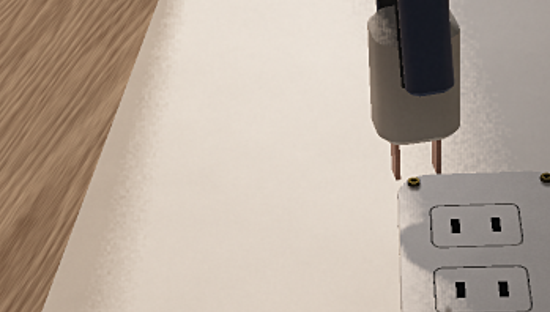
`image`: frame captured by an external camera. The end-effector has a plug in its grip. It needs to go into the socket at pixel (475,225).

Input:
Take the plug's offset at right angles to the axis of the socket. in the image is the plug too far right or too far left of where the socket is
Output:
too far left

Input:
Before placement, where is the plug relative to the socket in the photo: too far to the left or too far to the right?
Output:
It's too far to the left.

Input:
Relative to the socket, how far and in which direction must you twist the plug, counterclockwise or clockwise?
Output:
Twist it 11° clockwise.

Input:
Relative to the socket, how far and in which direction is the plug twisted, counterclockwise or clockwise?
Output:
It's twisted 11° counterclockwise.
